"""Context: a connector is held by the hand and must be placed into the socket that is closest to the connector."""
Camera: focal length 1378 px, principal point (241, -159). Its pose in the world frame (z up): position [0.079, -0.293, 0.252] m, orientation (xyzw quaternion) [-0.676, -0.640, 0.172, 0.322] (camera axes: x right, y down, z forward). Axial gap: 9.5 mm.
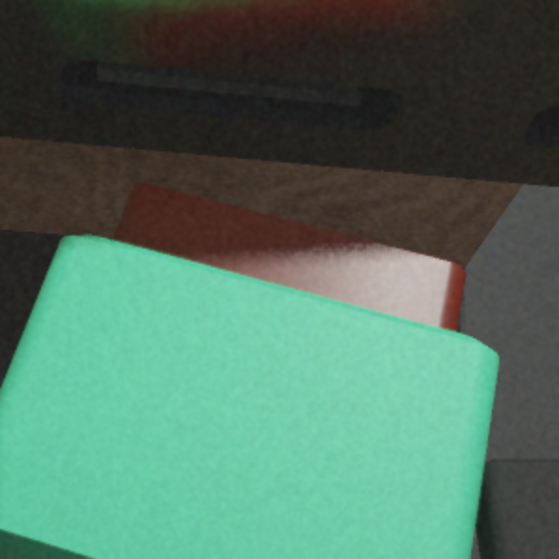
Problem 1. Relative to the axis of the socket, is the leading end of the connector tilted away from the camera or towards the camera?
Away
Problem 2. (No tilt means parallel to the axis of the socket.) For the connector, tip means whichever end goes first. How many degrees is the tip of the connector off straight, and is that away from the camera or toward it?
3.6°, away from the camera
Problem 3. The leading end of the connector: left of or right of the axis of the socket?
Right
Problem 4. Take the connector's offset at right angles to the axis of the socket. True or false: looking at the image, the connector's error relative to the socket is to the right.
True
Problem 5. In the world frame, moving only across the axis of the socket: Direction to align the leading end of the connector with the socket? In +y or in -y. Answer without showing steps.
-y
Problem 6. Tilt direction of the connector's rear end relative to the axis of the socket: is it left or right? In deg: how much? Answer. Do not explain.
Left, 15.4°
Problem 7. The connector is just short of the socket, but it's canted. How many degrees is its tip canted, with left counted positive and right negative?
-15.4°
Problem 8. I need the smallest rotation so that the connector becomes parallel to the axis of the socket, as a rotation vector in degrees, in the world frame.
[0, 0, 16]
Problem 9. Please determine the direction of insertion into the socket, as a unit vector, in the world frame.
[-0.99, 0.12, 0.00]
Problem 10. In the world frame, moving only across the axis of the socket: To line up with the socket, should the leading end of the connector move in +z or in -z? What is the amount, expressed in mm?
+z, 4.8 mm
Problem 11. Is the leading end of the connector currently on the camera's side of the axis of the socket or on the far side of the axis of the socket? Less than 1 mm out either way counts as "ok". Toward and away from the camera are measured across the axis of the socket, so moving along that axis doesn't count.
Far side
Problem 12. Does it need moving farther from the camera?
No.
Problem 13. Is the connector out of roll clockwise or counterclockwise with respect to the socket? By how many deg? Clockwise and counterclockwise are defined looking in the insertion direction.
Counterclockwise, 9.4°
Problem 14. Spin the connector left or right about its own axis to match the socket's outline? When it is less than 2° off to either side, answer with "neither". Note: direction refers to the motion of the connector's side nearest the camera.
Right
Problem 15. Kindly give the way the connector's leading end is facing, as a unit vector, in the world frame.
[-0.92, 0.39, -0.01]
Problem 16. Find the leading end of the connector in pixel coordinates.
(295, 238)
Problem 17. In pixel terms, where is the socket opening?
(231, 96)
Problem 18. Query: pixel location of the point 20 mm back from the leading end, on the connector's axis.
(226, 488)
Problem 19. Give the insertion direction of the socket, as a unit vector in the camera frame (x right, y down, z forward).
[0.00, -0.75, 0.67]
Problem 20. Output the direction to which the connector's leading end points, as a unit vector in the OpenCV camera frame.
[0.27, -0.68, 0.68]
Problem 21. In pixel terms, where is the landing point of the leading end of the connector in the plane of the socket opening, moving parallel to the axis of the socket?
(292, 132)
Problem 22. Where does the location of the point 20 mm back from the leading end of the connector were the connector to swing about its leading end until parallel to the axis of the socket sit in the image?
(302, 504)
